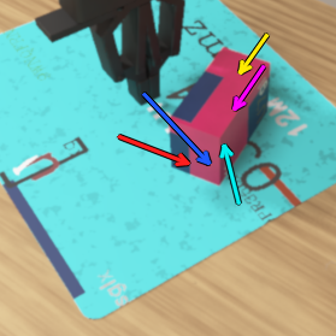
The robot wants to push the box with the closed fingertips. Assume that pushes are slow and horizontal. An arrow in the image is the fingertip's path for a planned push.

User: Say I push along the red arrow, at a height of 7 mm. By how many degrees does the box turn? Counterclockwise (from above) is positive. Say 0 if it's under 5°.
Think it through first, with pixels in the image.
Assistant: The push goes from (119, 136) to (187, 163).
In the image, it goes mostly right.
The center of mass is at (221, 114). Projected to the push's height, it's at (221, 130).
The push's line passes below the center of mass.
Pushing right, below the center of mass, turns it counterclockwise.
Answer: 37
